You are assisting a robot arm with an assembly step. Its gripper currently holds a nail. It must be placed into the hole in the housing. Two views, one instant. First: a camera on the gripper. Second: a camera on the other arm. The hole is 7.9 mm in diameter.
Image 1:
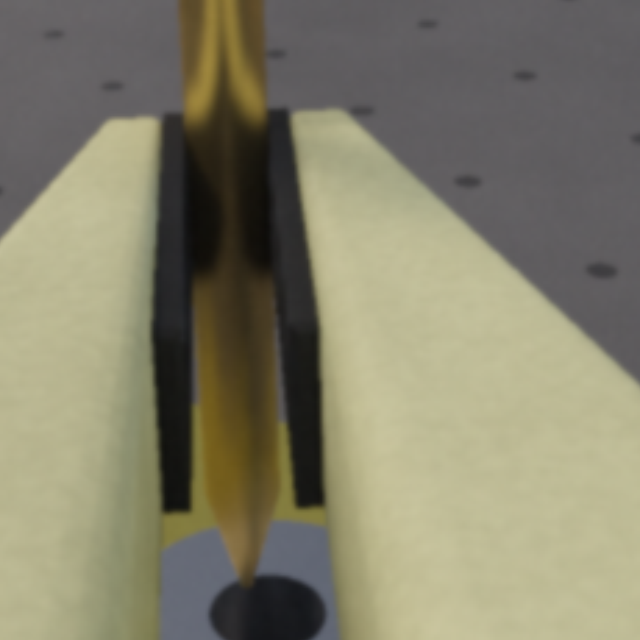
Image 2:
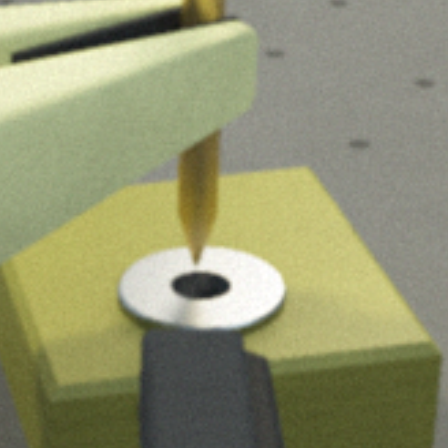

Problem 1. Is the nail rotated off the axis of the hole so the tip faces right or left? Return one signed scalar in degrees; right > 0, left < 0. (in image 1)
0
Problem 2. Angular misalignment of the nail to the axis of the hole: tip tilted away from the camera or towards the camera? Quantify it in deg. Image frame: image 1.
0 degrees
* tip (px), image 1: [246, 584]
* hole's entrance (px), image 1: [267, 612]
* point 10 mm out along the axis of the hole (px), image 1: [262, 486]
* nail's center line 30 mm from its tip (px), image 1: [228, 173]
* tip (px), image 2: [196, 265]
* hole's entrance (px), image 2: [201, 285]
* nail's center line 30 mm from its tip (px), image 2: [202, 39]
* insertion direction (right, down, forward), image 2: [0.02, 0.84, 0.54]
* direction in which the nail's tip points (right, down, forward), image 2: [0.02, 0.85, 0.53]
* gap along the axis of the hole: 2 mm
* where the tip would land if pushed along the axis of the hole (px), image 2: [195, 280]
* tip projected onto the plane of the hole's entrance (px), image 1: [247, 611]
